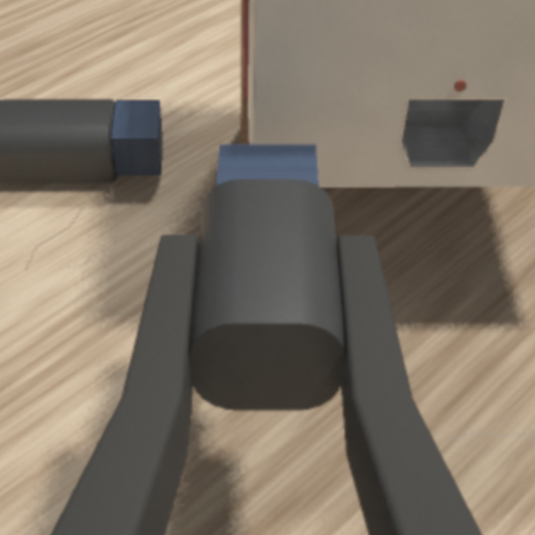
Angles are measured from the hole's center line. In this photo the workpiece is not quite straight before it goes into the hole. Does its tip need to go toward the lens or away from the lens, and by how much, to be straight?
Toward the lens, 6°
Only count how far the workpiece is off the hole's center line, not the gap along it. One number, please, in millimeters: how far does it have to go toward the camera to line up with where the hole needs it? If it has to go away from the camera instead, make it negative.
-6.4 mm
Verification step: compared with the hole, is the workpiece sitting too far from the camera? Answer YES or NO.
NO
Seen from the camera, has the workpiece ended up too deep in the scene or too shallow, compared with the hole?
Too shallow
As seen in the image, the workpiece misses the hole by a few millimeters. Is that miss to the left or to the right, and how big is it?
To the left, 30.8 mm
